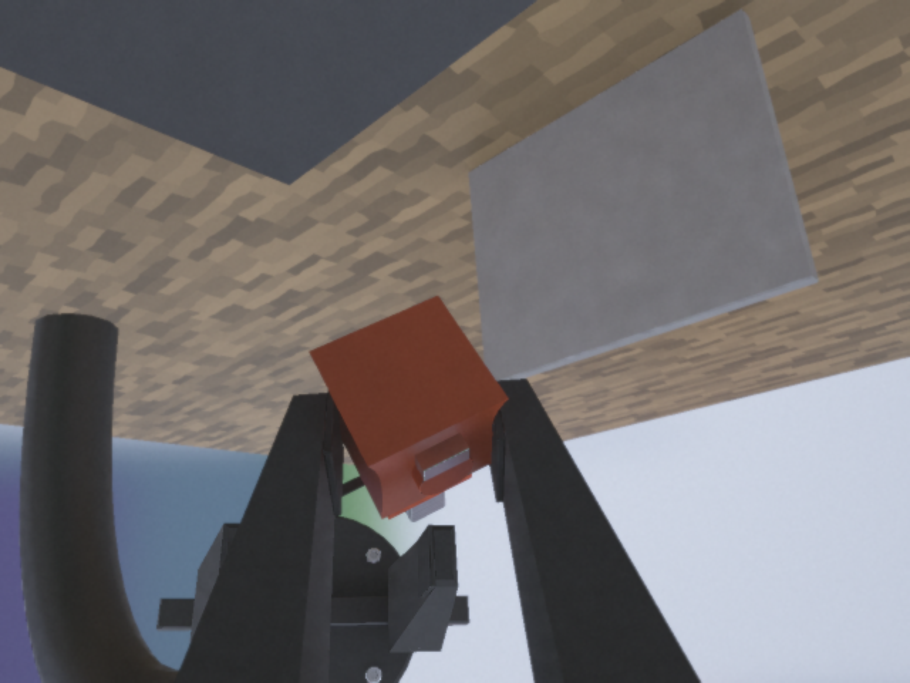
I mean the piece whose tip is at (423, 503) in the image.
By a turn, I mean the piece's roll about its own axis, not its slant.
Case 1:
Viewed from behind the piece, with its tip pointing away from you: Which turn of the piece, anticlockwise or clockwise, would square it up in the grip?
Clockwise

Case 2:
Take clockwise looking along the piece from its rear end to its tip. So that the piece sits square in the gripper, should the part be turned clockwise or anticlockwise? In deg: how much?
23° clockwise

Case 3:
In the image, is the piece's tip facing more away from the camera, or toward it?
Away

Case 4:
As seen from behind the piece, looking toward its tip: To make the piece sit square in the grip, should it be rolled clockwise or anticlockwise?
Clockwise
